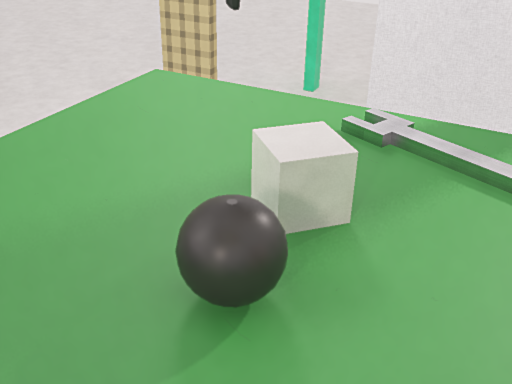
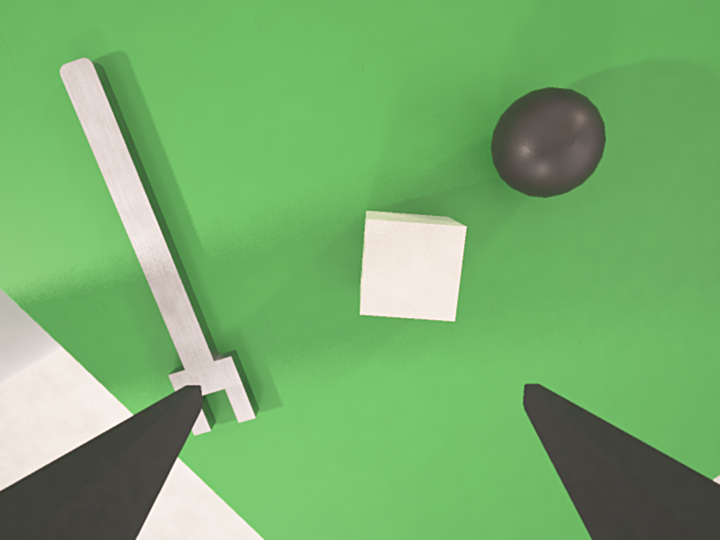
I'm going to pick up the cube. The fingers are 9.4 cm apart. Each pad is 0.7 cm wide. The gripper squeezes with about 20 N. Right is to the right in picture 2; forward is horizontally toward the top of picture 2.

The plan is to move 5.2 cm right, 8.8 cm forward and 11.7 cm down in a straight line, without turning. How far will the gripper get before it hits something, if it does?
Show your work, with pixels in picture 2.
Path of the gripper's tip: (362, 394) to (466, 122)
Height above the table: 10.0 cm to -1.7 cm
After 9.1 cm, a finger hits the ball at (555, 191).
Answer: About 9.1 cm
